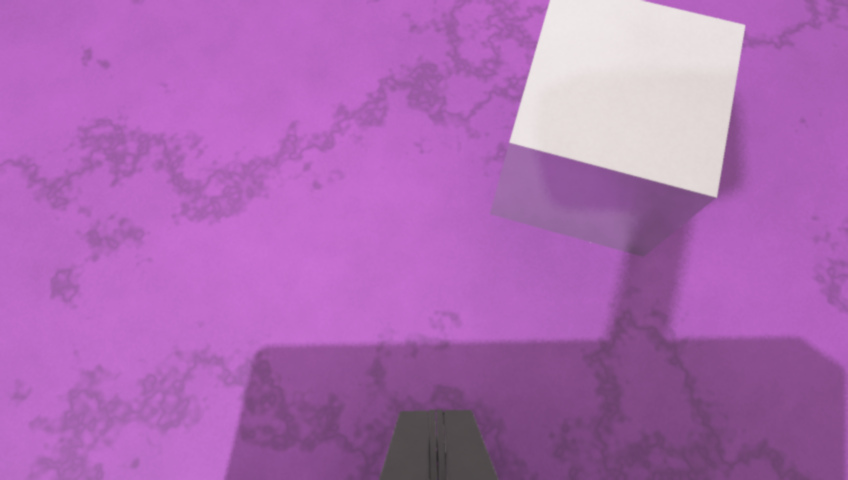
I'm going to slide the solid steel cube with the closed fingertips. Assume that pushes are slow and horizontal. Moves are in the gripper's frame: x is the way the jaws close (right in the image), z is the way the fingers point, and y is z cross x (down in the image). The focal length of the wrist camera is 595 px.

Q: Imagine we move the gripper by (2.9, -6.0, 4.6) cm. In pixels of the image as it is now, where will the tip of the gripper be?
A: (534, 138)

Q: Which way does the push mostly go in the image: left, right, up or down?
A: up

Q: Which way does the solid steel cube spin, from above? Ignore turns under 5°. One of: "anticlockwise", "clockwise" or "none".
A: clockwise
